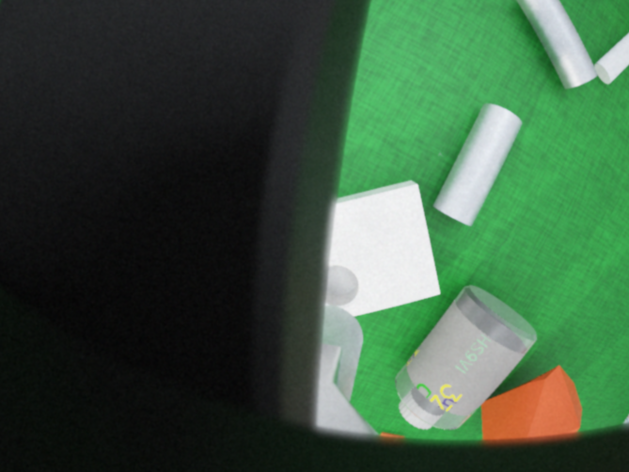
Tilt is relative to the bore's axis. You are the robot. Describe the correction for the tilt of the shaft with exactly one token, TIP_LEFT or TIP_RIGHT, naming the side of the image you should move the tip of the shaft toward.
TIP_LEFT
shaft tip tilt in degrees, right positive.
7.8
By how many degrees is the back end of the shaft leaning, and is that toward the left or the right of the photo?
7.8°, toward the left.
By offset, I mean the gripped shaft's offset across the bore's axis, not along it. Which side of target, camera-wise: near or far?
Near.
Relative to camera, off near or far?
Near
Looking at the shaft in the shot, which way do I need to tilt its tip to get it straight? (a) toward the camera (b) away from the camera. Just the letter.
a
